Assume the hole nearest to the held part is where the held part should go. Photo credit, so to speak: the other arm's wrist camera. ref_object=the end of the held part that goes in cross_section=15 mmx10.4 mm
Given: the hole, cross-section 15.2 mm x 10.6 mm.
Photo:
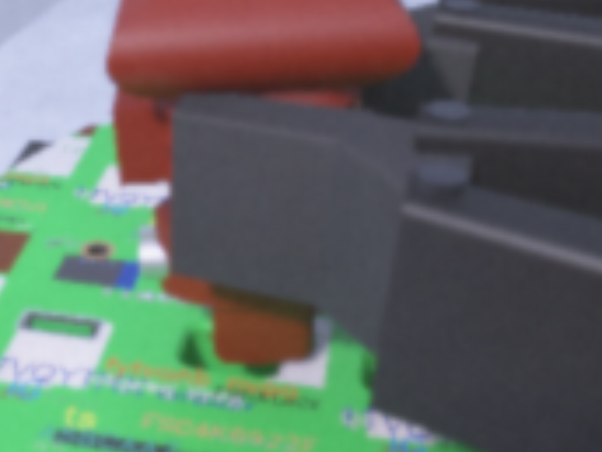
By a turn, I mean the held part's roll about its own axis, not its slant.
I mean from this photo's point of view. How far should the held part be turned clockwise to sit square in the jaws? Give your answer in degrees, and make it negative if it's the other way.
13
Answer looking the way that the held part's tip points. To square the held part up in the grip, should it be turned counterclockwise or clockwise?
clockwise
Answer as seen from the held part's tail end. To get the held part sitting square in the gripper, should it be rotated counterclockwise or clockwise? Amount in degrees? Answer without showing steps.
13° clockwise
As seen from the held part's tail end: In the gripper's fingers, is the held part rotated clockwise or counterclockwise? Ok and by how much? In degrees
13° counterclockwise
